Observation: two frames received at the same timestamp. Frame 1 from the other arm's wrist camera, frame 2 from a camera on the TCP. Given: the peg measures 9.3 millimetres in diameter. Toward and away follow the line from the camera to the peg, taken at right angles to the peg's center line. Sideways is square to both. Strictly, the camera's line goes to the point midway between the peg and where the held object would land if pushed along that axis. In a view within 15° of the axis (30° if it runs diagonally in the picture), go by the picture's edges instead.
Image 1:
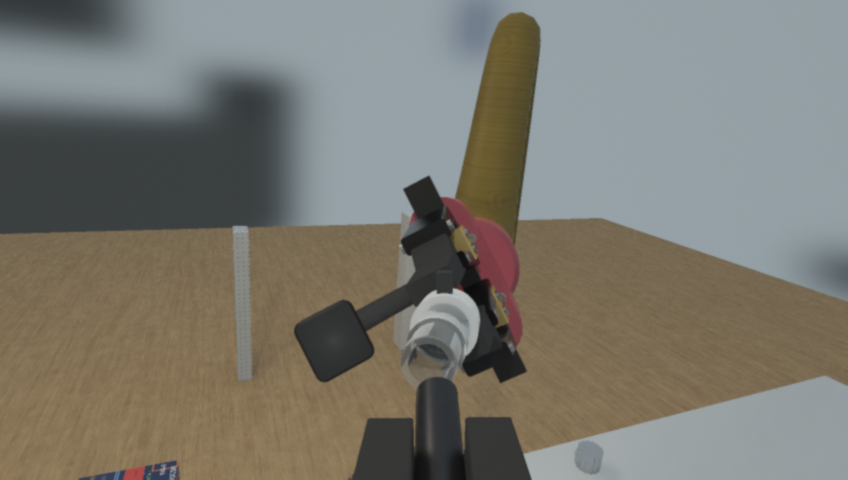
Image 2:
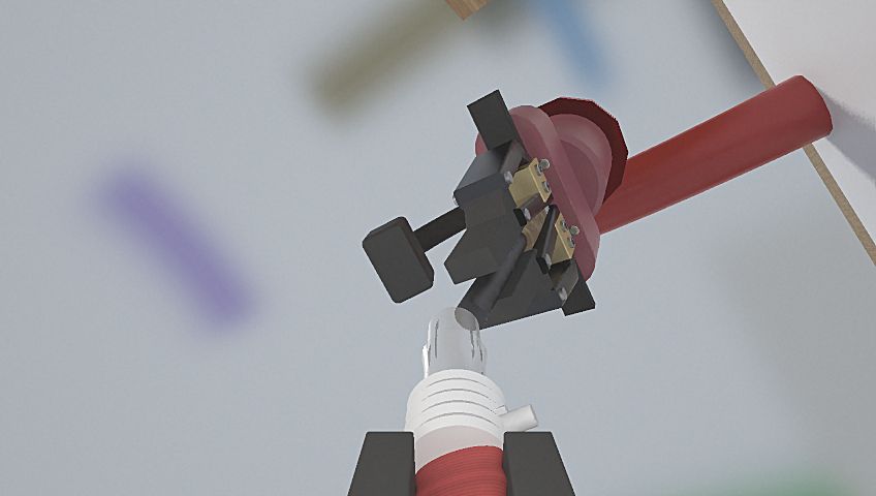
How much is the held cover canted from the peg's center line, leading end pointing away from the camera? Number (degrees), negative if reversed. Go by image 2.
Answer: 10
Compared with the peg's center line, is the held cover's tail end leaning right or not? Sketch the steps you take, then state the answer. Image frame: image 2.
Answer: Leading end at (453, 328)
50 mm back along its center line: (458, 480)
If it were straight, that would be at (363, 468)
The difference has a component of 86.2 px right
At about 5.68 px/mm, that's 86.2 / 5.68 = 15.2 mm
Its tail end leans asin(15.2 / 50) = 18° that way, so its leading end points left
=> yes
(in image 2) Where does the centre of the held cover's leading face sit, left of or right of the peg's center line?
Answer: left
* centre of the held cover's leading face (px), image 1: (428, 364)
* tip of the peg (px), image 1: (436, 393)
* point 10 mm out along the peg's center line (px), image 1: (435, 365)
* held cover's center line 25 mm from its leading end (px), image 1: (441, 335)
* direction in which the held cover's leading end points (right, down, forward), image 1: [-0.15, 0.07, -0.99]
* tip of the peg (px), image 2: (469, 316)
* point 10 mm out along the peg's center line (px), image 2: (458, 334)
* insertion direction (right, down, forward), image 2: [0.36, -0.37, 0.86]
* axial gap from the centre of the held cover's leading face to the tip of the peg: 9.1 mm
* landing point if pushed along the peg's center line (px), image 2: (464, 312)
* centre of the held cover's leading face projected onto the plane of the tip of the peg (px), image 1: (428, 390)
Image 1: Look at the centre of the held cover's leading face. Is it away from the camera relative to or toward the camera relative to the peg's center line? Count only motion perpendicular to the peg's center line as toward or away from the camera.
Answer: toward
